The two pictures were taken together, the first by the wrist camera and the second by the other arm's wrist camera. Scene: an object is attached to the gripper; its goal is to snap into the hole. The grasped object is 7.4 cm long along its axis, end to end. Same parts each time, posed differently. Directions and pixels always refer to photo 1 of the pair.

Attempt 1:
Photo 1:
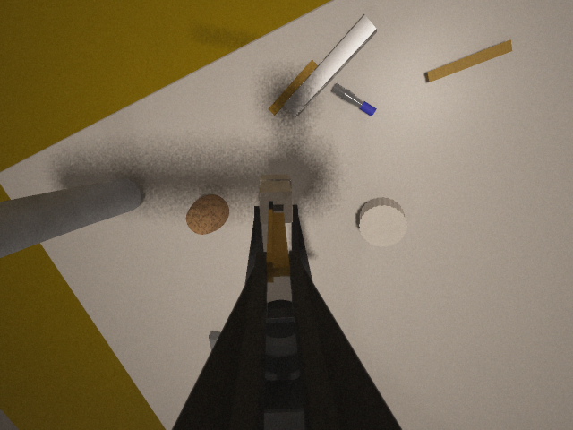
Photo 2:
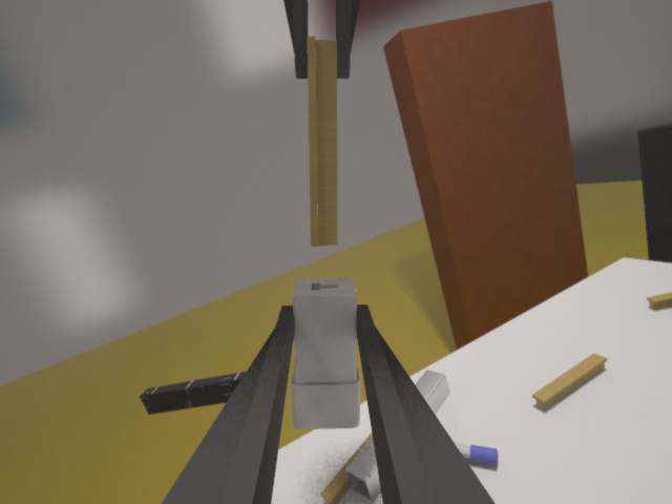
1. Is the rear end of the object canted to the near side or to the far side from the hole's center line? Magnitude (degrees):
0°

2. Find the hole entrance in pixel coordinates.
(276, 208)

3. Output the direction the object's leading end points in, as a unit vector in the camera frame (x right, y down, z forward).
[-0.05, -0.34, 0.94]

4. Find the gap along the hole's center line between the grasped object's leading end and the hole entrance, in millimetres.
17.4 mm

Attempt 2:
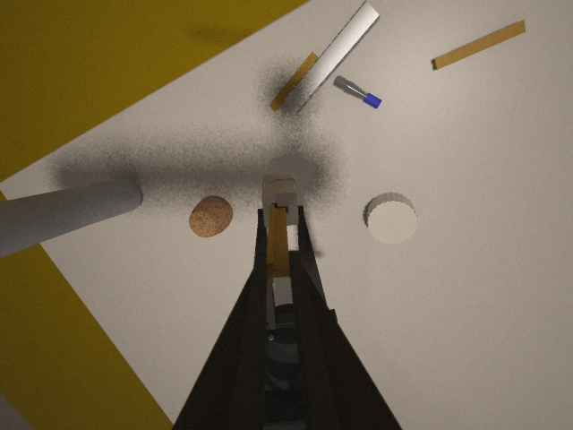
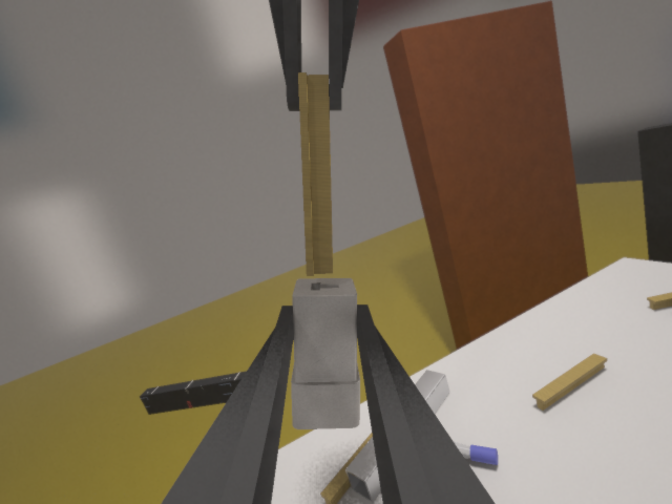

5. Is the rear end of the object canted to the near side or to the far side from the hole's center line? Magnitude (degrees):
far side, 3°

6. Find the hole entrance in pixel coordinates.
(280, 210)

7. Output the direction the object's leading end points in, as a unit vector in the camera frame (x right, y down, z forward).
[-0.03, -0.39, 0.92]

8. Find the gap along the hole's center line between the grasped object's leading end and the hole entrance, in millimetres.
5.6 mm

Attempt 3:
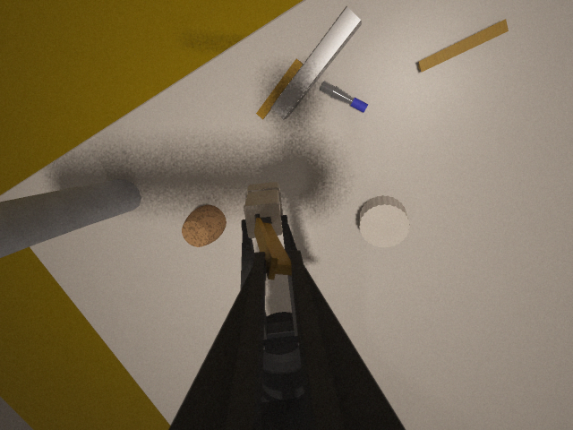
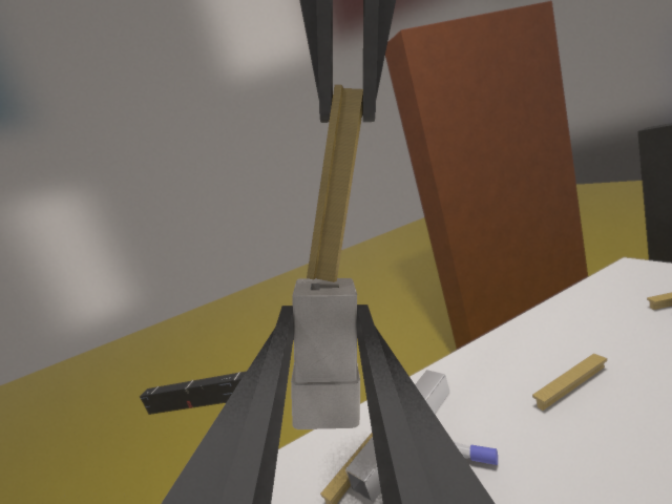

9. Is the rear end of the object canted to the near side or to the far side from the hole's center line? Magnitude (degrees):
near side, 7°

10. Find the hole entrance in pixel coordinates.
(263, 220)

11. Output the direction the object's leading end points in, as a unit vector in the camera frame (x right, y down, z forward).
[-0.19, -0.23, 0.95]

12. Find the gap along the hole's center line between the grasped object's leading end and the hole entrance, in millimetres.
3.6 mm

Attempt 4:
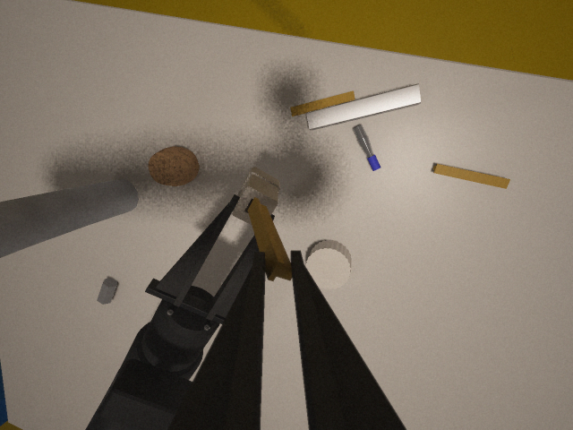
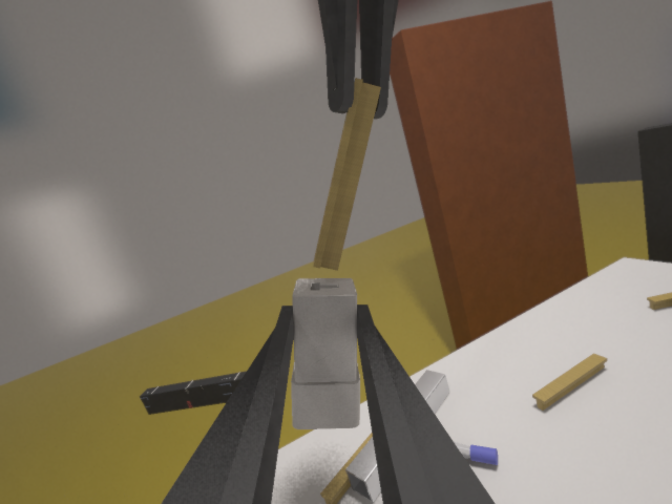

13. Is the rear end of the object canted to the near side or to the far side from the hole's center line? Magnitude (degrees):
far side, 3°

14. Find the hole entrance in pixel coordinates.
(254, 208)

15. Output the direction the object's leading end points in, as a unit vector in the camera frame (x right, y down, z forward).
[-0.24, -0.44, 0.87]

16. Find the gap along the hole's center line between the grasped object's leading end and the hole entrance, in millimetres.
6.9 mm
